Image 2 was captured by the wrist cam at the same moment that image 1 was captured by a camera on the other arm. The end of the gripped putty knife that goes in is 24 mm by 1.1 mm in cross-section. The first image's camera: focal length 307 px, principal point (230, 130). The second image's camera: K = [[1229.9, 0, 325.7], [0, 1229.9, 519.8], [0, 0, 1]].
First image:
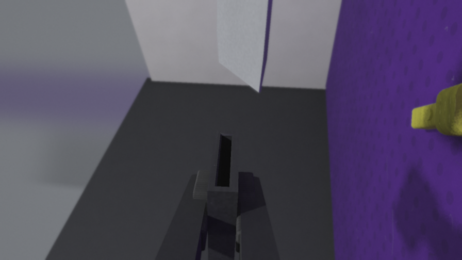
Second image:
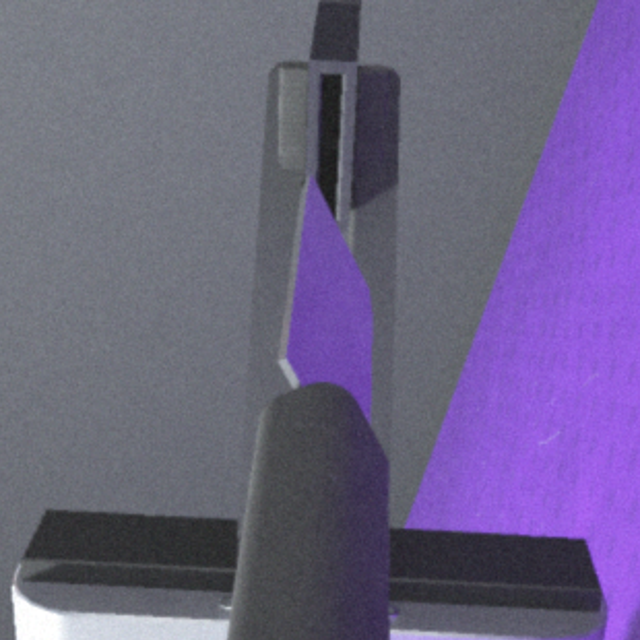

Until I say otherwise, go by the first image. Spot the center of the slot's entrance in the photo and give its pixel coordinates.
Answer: (225, 156)
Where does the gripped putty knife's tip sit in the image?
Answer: (237, 75)
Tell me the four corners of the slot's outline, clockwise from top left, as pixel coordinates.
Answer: (221, 134), (231, 134), (229, 185), (216, 185)
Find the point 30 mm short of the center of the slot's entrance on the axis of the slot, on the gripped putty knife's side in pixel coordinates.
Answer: (227, 64)
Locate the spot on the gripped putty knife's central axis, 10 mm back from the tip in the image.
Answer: (239, 36)
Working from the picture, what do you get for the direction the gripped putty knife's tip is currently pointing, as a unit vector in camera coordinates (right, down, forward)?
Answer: [-0.03, 0.85, 0.52]
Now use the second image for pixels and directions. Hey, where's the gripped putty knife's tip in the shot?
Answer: (339, 233)
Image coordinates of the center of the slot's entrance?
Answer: (329, 150)
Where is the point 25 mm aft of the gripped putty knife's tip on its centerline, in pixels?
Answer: (334, 305)
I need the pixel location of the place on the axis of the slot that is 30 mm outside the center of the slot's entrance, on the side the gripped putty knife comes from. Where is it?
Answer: (323, 218)
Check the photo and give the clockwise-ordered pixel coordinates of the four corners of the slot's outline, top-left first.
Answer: (322, 74), (343, 75), (336, 219), (317, 218)
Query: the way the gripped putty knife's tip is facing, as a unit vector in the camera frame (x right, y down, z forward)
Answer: [0.04, -0.61, 0.79]
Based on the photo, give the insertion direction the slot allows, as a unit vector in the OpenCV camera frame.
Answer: [0.04, -0.61, 0.79]
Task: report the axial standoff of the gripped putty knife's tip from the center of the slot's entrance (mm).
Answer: 28
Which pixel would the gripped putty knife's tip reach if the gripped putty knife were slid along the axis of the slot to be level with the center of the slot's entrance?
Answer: (344, 168)
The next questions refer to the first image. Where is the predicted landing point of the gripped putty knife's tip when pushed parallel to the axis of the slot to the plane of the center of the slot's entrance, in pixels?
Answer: (233, 163)
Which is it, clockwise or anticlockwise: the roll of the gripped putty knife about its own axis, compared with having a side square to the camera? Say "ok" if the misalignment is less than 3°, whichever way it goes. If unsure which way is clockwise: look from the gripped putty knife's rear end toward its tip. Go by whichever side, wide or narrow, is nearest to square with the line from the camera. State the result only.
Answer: anticlockwise
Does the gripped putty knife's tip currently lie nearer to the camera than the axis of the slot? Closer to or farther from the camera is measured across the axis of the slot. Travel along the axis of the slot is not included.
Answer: yes
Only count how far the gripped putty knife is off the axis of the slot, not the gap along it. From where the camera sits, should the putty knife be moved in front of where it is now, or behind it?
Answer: behind
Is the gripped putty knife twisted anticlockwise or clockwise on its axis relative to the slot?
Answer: anticlockwise
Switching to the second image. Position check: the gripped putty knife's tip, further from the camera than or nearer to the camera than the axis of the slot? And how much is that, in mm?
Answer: 3 mm further
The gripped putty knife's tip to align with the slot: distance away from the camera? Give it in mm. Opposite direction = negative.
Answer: -3
